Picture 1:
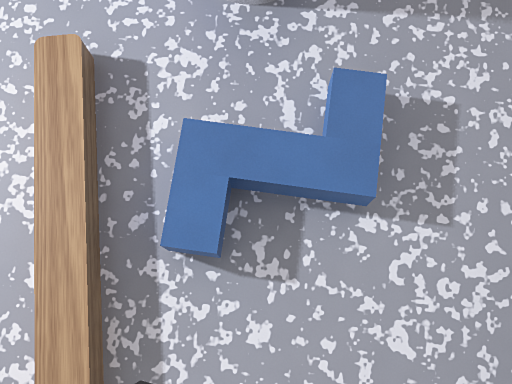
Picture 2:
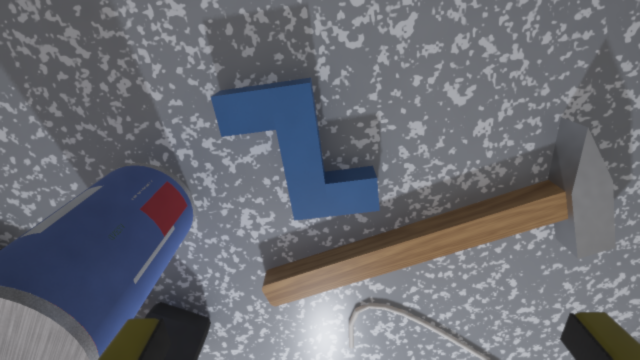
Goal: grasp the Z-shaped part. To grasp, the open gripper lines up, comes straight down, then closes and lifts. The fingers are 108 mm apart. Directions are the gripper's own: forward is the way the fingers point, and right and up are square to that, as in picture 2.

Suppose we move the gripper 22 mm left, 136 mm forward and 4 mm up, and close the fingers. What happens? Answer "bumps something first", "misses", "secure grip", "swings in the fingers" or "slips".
secure grip

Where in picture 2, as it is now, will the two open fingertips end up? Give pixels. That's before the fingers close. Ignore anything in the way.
[220, 150] and [390, 146]

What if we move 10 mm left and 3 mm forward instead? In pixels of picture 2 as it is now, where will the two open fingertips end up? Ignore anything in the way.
[136, 322] and [519, 316]

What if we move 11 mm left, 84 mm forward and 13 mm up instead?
[210, 169] and [434, 164]

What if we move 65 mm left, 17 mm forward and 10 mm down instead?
[2, 313] and [325, 309]
